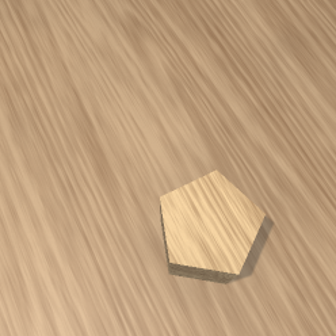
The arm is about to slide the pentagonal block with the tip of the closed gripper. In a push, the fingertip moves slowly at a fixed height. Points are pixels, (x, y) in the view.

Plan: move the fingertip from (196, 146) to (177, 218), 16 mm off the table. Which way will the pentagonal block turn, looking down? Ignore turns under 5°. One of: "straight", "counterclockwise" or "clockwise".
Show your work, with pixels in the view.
In the view, it goes mostly down.
The center of mass is at (205, 232).
The push's line passes left of the center of mass.
Pushing down, left of the center of mass, turns it counterclockwise.
Answer: counterclockwise
